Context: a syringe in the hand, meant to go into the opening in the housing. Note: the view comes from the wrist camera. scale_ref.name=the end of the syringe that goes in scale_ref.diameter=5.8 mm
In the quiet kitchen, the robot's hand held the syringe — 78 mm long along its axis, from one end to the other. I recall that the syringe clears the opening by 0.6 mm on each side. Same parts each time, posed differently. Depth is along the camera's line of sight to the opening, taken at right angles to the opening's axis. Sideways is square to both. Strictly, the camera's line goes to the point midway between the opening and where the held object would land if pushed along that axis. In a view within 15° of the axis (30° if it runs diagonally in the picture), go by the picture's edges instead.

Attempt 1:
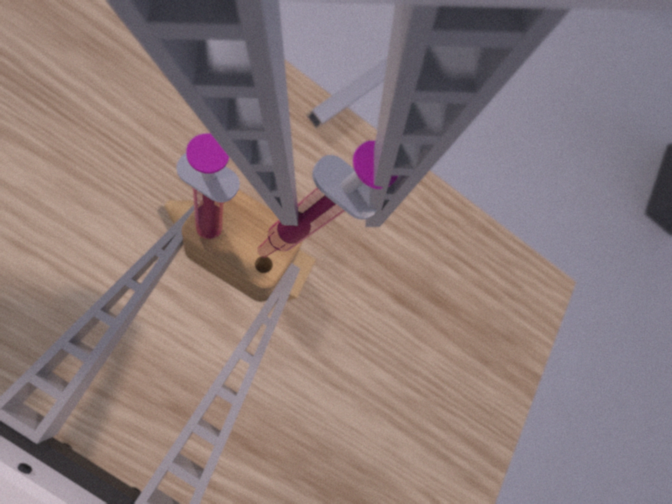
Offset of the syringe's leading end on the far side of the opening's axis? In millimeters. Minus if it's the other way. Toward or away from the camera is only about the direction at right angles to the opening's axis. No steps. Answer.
-0.9
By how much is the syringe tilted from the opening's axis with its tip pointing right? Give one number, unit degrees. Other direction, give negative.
-15
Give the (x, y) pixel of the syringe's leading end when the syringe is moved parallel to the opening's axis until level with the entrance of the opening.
(259, 265)
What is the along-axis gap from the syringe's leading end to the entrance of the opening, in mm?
18.5 mm

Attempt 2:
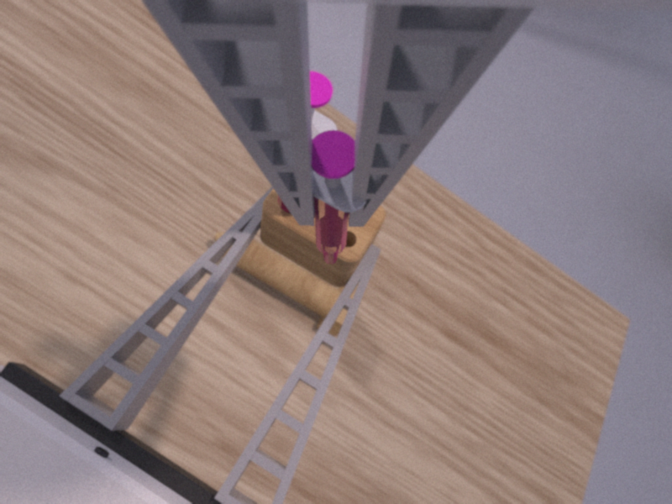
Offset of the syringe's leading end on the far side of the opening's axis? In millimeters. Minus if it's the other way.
-10.4
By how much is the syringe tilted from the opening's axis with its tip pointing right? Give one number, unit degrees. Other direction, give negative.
5
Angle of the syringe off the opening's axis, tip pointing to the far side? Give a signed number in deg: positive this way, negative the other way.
10
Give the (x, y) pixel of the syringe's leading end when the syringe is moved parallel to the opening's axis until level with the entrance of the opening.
(330, 259)
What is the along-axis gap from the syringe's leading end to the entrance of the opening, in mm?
1.3 mm

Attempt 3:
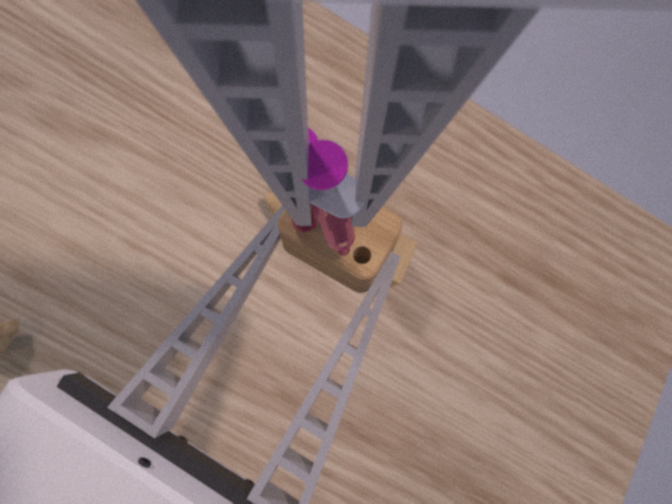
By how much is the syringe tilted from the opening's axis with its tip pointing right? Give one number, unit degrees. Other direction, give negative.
5
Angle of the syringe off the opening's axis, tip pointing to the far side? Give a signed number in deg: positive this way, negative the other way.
3
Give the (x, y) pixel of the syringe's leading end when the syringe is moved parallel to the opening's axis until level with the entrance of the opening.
(343, 254)
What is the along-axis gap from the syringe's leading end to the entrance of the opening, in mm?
5.9 mm

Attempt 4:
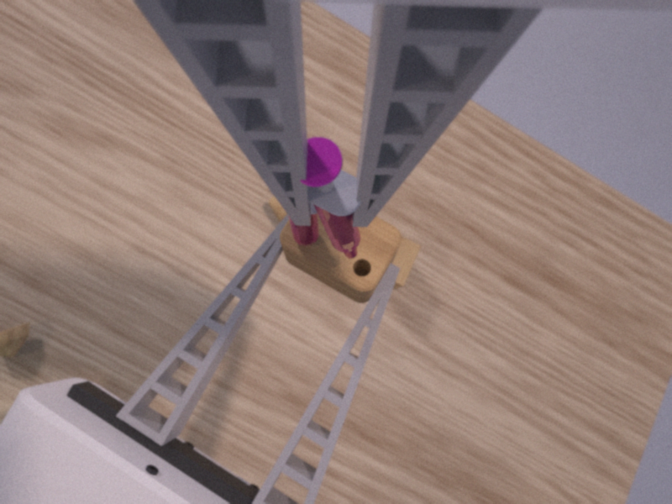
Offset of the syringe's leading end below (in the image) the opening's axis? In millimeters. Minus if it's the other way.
-2.6
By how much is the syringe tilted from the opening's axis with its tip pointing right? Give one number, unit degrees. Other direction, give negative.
7
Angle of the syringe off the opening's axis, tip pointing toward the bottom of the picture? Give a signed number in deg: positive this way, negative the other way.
0
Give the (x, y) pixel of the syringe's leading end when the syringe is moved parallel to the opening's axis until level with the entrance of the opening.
(350, 261)
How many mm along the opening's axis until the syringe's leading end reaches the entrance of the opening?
Unclear when looking along the axis: about 7 to 30 mm. A side view would help.

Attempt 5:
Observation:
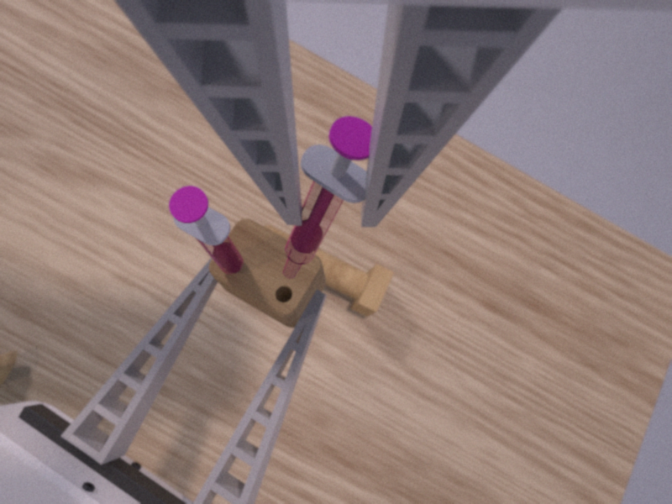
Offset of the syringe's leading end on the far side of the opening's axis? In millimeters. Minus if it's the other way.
-2.6
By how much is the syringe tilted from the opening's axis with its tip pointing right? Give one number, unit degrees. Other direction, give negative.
-20
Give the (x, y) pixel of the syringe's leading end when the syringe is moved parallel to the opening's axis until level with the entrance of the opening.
(298, 294)
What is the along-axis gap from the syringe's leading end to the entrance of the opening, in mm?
29.8 mm

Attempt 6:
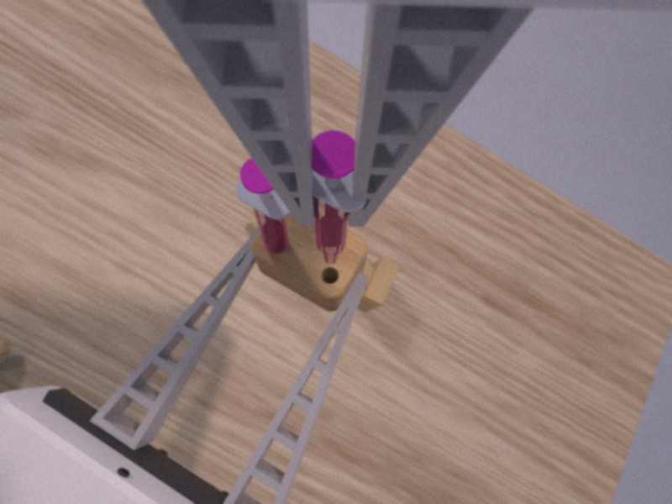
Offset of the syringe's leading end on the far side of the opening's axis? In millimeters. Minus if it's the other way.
0.0
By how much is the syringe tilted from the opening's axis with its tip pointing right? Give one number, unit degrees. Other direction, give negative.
0
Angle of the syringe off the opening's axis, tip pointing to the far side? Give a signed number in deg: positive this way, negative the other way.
0
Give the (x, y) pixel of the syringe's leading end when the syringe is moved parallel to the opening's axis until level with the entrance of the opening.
(330, 275)
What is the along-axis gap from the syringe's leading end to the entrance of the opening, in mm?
22.0 mm
